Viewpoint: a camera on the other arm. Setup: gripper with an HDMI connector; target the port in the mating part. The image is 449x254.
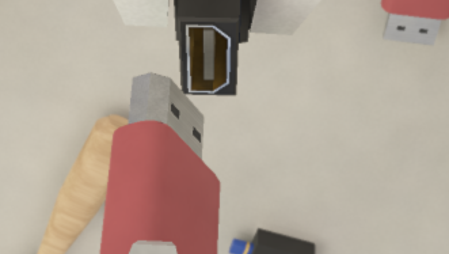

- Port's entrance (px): (208, 60)
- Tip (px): (173, 99)
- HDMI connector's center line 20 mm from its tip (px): (163, 233)
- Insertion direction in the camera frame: [0.08, -0.87, 0.49]
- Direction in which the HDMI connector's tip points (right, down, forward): [0.08, -0.87, 0.49]
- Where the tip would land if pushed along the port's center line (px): (176, 59)
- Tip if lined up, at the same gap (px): (206, 100)

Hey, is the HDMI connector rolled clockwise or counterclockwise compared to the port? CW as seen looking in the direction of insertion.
Counterclockwise

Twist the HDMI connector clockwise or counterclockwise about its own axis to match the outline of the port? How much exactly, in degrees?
Clockwise, 26°

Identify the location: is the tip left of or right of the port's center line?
Left

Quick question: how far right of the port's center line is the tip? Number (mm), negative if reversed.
-4.5
